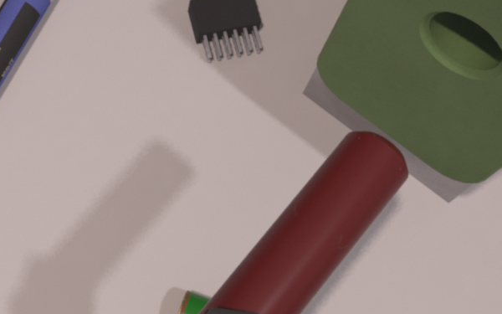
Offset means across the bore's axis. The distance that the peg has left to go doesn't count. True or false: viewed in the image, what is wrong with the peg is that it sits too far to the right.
True
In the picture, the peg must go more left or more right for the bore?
More left
